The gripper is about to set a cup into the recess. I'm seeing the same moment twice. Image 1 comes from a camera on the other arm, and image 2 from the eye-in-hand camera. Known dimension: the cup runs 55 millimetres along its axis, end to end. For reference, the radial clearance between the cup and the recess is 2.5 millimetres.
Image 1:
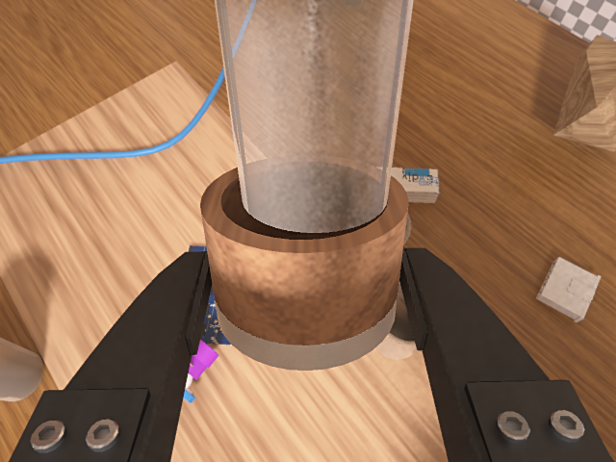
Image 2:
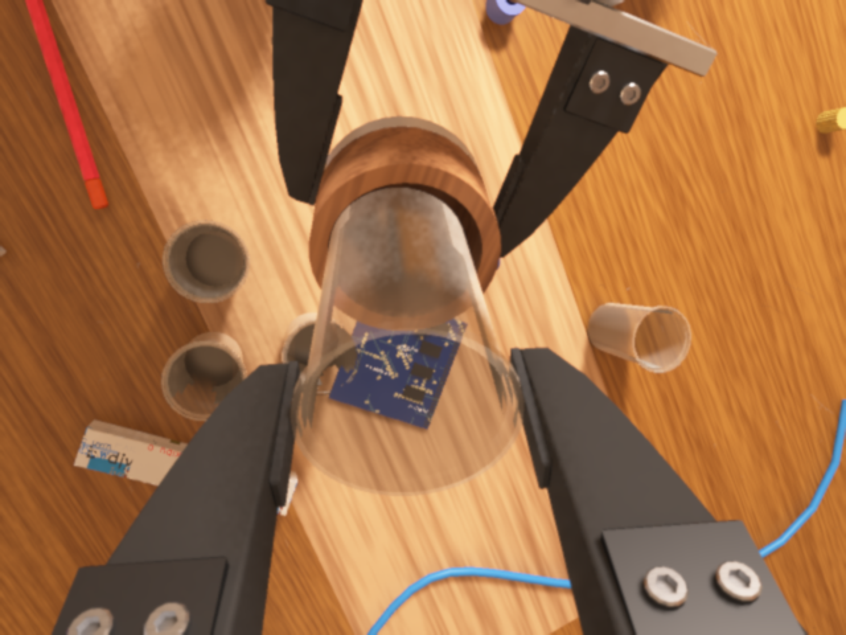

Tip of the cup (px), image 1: (314, 194)
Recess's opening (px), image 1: (304, 194)
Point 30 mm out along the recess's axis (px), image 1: (301, 50)
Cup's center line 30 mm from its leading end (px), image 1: (314, 47)
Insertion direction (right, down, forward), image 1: [0.01, 0.85, 0.53]
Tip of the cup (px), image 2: (397, 250)
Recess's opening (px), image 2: (405, 254)
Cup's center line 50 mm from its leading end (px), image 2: (407, 400)
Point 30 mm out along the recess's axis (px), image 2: (411, 333)
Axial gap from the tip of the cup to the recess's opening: 1 mm
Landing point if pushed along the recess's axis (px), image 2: (397, 249)
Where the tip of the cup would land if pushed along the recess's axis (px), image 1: (314, 196)

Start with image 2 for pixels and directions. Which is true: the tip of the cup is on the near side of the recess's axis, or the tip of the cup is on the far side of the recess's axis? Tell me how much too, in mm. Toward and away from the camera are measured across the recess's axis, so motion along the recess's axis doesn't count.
Near side, 2 mm

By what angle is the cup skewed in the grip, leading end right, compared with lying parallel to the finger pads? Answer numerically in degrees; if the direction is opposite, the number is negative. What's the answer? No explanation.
-0.2

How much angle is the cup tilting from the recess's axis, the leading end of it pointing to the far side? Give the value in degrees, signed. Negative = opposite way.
0.1

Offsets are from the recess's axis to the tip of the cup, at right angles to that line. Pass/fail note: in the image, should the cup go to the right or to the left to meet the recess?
To the right

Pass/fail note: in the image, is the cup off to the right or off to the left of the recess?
Off to the left

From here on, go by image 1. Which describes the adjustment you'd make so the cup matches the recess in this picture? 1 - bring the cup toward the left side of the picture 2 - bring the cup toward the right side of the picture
1

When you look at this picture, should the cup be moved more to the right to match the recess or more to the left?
left

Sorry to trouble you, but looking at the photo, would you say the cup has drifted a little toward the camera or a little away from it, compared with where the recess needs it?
toward

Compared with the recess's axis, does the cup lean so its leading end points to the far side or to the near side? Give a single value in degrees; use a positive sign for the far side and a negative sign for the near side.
0.2
